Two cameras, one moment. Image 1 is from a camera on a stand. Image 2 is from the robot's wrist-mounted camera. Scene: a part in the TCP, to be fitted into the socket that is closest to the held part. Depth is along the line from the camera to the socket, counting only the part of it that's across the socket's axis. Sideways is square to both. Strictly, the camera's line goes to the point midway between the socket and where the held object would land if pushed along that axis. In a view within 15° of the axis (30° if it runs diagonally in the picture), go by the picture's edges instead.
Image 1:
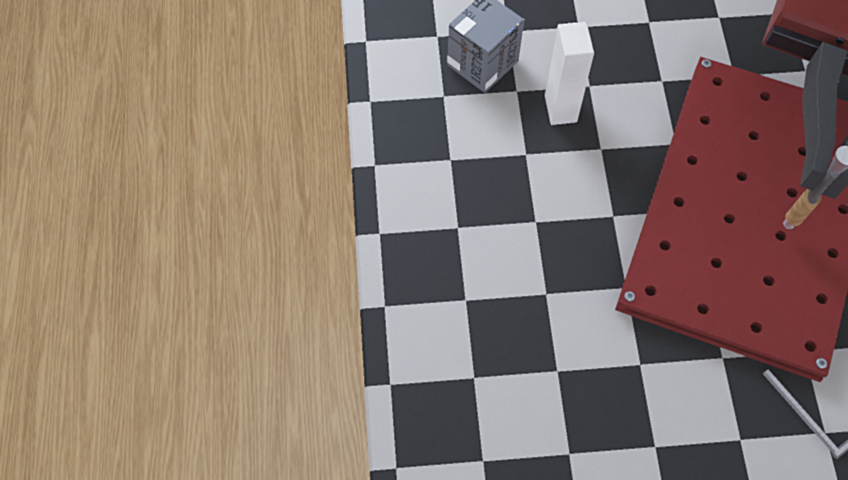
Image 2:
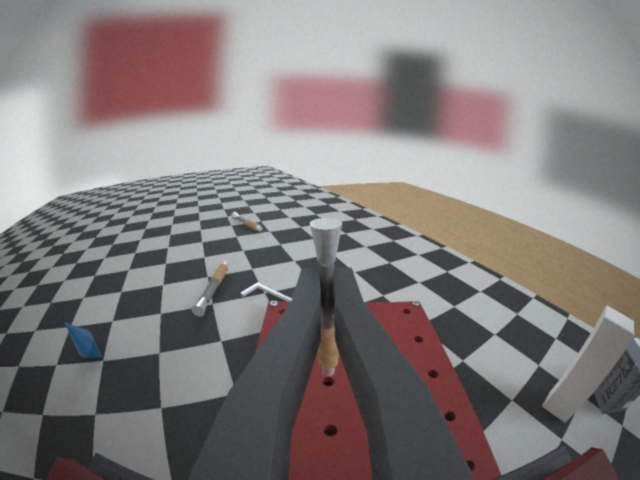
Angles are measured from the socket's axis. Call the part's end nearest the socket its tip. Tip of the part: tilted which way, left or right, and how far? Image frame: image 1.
3° to the left
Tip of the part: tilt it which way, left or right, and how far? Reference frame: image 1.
3° to the right
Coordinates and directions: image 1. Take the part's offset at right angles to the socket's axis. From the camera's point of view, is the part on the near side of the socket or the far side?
The far side.
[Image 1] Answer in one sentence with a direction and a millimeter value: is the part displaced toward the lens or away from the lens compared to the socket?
It is displaced 2.0 mm away from the lens.
